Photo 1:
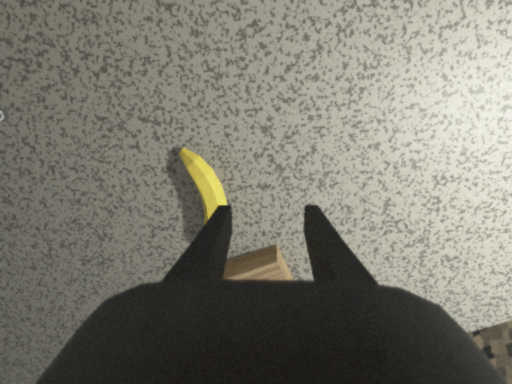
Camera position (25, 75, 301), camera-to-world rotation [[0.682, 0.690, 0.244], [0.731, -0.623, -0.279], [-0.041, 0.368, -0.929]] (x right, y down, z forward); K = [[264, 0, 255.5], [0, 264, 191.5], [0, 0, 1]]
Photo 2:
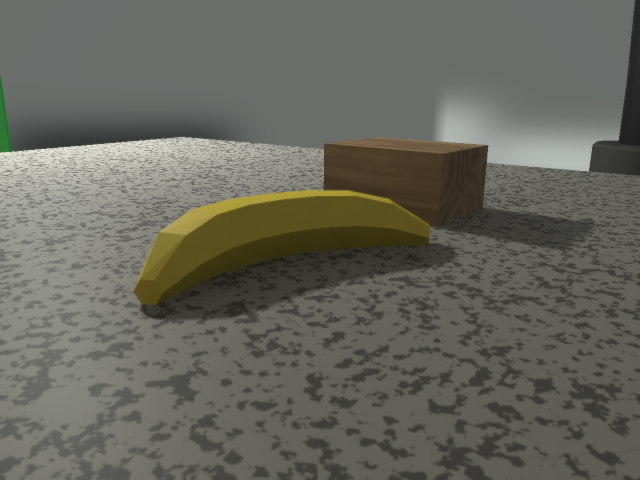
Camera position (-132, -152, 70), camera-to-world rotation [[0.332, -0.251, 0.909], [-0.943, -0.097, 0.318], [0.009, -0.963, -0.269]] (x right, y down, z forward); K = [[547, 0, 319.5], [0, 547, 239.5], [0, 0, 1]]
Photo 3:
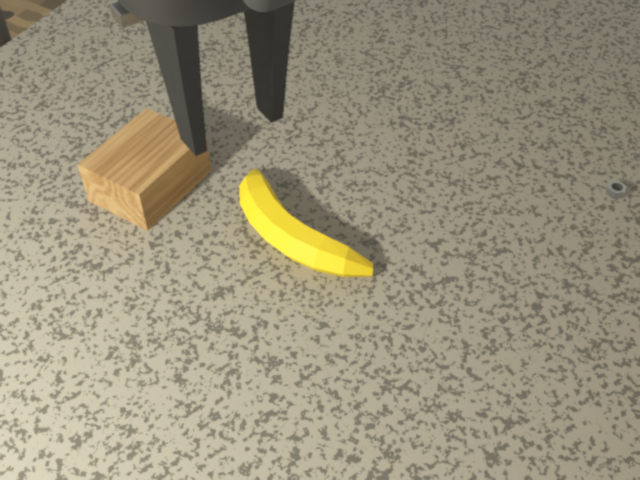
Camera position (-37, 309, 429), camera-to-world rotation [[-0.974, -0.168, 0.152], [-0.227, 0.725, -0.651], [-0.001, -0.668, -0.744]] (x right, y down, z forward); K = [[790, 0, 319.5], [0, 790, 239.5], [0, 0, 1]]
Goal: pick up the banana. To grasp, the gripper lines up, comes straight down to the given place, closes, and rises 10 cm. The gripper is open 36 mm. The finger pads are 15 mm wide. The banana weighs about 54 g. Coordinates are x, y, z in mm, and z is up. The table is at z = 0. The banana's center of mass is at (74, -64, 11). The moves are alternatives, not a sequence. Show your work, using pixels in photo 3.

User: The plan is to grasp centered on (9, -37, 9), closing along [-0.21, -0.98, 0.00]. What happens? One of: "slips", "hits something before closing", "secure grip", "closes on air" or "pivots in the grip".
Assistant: Open fingertips: (359, 291) and (380, 255)
Their height above the table: 9 mm
Way in: clear.
The fingers overlap it by 4 mm from their tips.
They meet a corner or a slope.
That's too steep for friction to hold.
Answer: slips

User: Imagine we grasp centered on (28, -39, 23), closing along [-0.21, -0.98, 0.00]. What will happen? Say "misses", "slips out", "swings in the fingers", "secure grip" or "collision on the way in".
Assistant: Open fingertips: (333, 270) and (355, 234)
Their height above the table: 23 mm
Way in: clear.
Between the pads: nothing. They close 2 mm short of it.
Answer: misses
